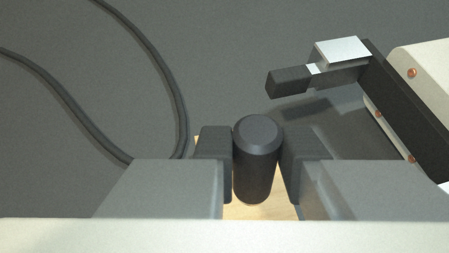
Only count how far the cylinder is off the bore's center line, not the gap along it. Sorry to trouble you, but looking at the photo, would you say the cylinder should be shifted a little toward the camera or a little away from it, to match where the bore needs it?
away
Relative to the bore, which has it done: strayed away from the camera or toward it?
toward
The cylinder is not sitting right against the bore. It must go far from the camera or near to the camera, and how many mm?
Far from the camera, by 9.8 mm.
